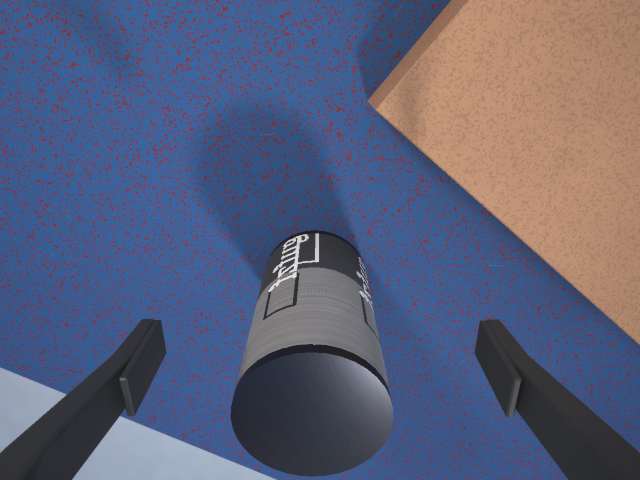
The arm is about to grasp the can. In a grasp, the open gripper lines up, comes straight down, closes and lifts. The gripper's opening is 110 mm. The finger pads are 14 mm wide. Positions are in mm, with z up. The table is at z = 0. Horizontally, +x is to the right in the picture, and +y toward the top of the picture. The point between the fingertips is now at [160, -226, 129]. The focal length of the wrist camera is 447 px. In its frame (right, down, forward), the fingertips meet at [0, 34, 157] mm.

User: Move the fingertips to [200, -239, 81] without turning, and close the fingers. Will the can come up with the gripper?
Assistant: No

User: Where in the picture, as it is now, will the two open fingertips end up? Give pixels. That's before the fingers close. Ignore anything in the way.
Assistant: [288, 296] and [526, 297]

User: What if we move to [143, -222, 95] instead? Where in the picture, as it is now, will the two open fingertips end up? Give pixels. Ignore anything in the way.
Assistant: [148, 280] and [411, 280]

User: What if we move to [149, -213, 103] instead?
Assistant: [152, 269] and [433, 269]

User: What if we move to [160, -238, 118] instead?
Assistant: [177, 345] and [463, 346]

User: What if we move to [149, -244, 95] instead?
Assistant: [169, 324] and [421, 325]

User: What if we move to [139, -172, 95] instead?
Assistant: [115, 161] and [411, 161]

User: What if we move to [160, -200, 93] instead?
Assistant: [183, 229] and [457, 229]

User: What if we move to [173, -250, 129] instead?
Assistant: [207, 389] and [502, 390]

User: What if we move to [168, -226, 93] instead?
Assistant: [209, 286] and [468, 287]
